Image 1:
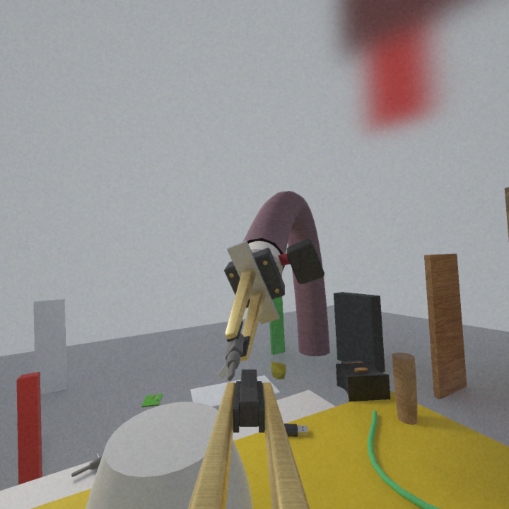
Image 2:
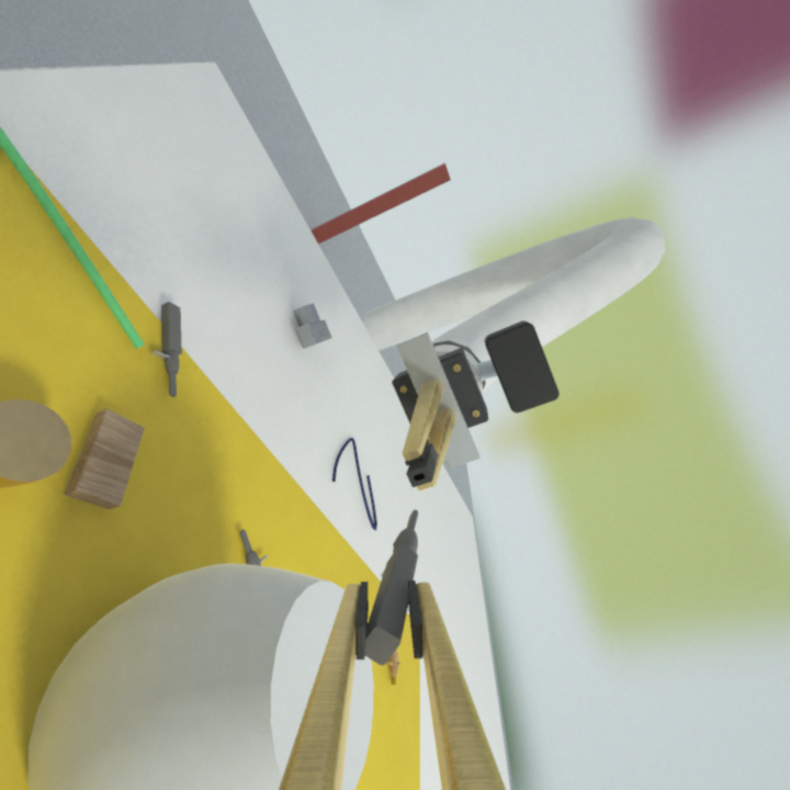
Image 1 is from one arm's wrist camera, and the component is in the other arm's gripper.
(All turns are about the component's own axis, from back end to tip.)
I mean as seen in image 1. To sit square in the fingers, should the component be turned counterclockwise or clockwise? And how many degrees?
30° clockwise
